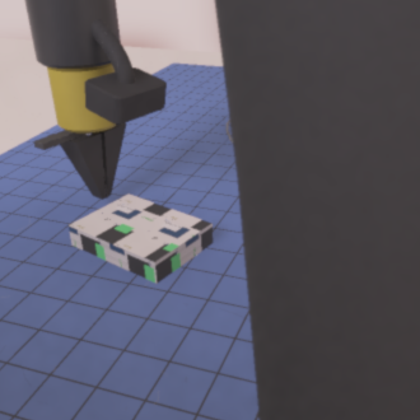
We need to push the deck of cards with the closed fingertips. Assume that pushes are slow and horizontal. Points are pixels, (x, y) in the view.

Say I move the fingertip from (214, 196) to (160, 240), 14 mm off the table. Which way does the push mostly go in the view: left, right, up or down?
left

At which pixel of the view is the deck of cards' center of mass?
(141, 234)

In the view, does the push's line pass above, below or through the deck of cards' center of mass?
Below it

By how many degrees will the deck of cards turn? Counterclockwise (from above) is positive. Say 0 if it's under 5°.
-31
